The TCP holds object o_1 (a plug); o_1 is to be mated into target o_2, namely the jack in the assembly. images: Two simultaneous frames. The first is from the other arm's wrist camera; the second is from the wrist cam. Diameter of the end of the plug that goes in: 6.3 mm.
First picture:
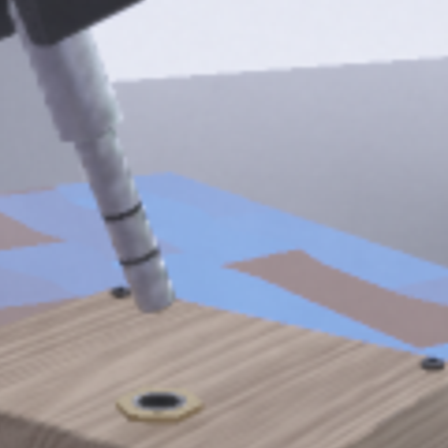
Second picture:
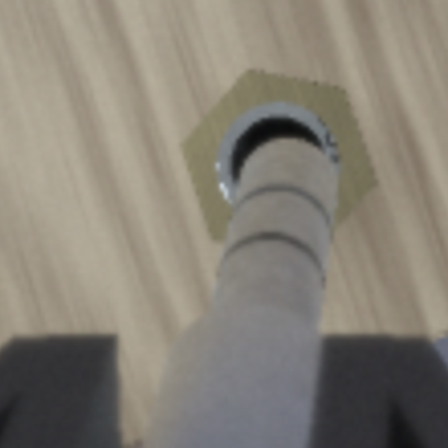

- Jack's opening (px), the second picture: (278, 164)
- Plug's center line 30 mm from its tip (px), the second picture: (251, 387)

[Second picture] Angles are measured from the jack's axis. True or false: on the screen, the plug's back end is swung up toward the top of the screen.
False

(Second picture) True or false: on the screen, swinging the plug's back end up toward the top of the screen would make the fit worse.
False
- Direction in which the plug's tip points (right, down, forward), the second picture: [0.00, -0.23, 0.97]
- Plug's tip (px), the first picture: (158, 306)
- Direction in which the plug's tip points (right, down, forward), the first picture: [0.27, 0.80, 0.53]
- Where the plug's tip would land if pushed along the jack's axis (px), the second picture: (294, 172)
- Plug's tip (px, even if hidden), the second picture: (289, 179)

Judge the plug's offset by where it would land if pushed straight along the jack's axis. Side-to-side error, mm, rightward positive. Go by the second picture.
1.2 mm
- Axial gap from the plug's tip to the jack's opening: 16.3 mm
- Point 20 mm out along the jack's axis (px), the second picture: (270, 171)

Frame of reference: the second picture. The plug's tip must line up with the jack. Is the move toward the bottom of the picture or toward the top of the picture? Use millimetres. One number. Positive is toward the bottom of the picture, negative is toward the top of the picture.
-0.6

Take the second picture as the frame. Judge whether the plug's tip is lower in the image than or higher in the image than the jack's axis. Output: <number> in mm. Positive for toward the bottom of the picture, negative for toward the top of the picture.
0.6
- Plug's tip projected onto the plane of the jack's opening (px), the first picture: (160, 404)

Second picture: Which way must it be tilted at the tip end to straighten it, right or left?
left

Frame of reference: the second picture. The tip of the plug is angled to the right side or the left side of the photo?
It is angled to the right side.
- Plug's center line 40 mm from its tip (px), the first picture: (65, 59)
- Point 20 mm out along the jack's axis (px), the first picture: (157, 281)
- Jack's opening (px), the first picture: (159, 401)

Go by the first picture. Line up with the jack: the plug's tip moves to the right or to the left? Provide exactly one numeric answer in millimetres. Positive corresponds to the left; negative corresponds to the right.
0.1

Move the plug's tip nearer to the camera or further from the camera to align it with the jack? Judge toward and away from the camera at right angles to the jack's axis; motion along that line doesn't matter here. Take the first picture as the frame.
Further
